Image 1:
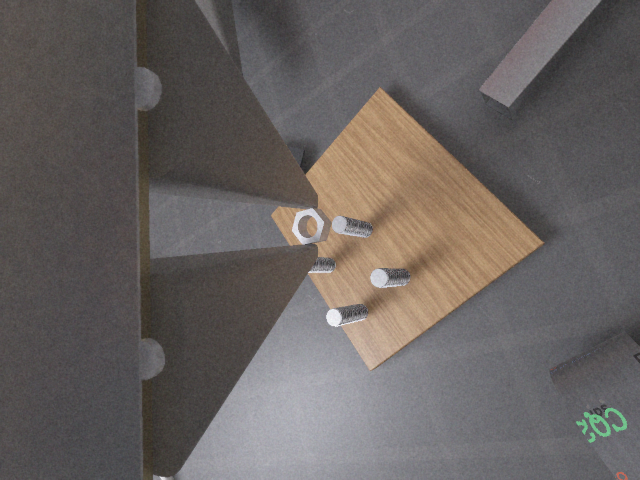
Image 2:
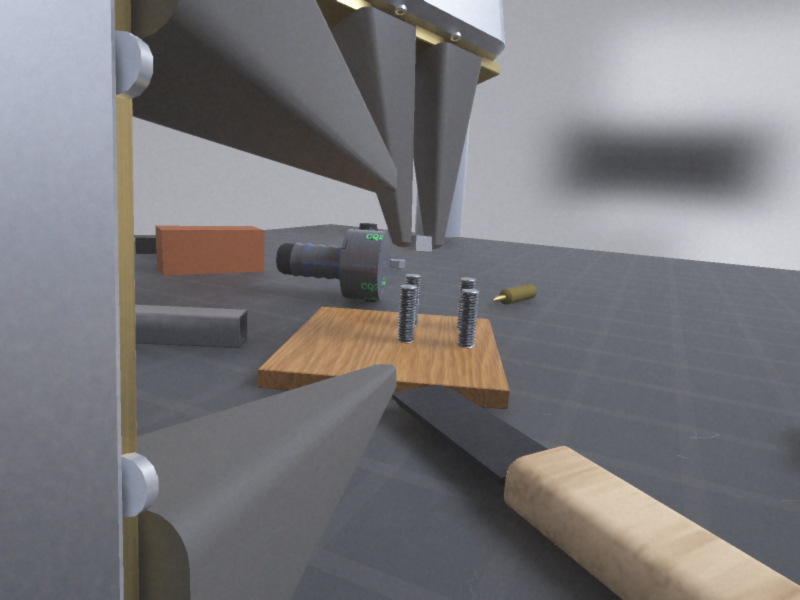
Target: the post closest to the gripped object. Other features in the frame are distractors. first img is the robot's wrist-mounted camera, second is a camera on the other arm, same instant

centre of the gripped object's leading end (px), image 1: [316, 226]
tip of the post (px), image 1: [338, 224]
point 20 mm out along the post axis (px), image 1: [312, 218]
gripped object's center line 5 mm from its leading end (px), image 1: [309, 226]
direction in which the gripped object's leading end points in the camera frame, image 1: [0.48, -0.03, 0.88]
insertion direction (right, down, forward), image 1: [0.57, 0.07, 0.82]
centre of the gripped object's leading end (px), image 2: [416, 251]
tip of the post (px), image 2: [408, 286]
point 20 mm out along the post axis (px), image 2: [411, 241]
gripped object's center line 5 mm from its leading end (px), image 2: [417, 240]
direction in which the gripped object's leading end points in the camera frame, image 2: [-0.05, 1.00, 0.07]
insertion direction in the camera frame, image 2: [-0.05, 0.97, 0.22]
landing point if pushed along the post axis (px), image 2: [414, 286]
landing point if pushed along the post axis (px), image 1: [336, 230]
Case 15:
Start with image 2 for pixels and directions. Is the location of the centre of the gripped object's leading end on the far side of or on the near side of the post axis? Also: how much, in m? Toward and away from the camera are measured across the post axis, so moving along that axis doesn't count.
0.0011 m to the far side
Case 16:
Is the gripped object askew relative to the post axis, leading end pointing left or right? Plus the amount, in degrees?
0°
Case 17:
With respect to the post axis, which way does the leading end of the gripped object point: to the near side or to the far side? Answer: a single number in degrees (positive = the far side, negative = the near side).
-9
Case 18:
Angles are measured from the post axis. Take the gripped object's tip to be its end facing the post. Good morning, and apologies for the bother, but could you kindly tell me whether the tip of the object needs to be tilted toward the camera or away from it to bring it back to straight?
Away
